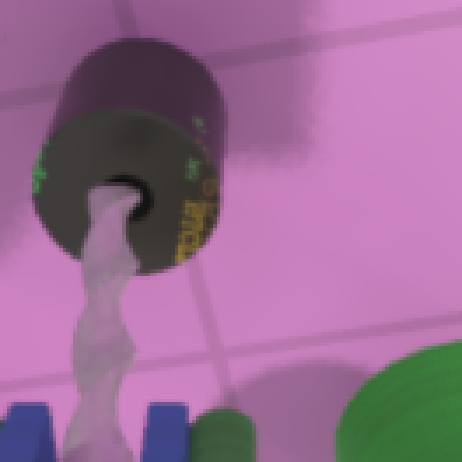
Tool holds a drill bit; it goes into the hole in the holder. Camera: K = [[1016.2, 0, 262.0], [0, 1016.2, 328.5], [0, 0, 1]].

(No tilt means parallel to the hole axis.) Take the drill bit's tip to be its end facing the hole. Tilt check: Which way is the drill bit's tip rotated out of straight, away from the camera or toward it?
The tip is rotated 1.7° away from the camera.
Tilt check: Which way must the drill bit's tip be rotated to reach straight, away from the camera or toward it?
The tip must be rotated 1.7° toward the camera.
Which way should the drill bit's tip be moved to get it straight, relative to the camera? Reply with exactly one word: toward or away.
toward
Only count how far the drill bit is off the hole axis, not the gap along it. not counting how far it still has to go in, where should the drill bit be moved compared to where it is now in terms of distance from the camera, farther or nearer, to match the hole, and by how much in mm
farther, 3 mm
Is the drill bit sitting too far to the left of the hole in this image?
Yes
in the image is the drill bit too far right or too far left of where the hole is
too far left
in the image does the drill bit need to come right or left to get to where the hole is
right
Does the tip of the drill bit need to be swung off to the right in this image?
Yes.
